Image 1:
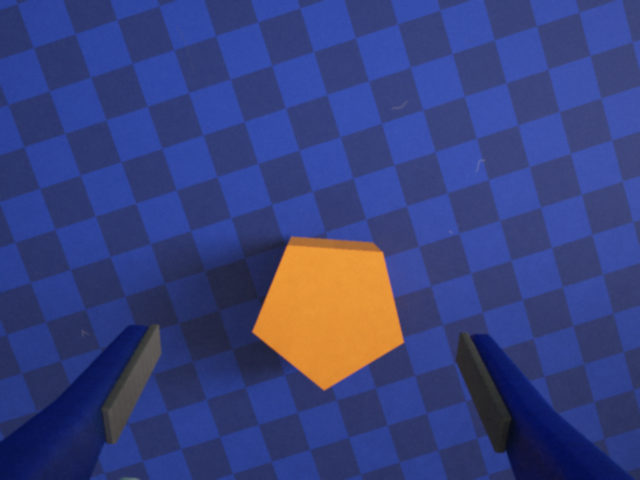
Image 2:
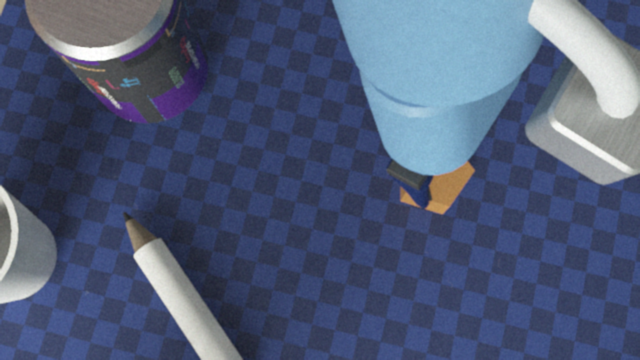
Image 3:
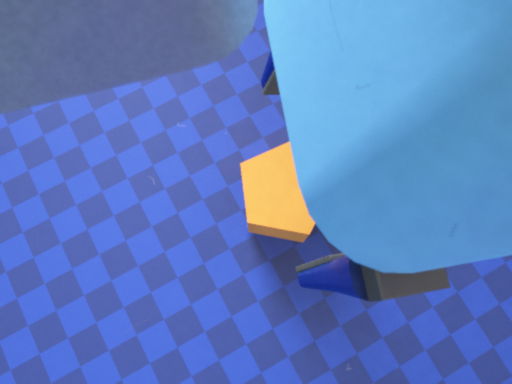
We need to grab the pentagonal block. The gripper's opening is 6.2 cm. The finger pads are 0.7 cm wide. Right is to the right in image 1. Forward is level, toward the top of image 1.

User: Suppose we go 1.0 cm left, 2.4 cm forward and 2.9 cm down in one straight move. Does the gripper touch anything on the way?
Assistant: No.
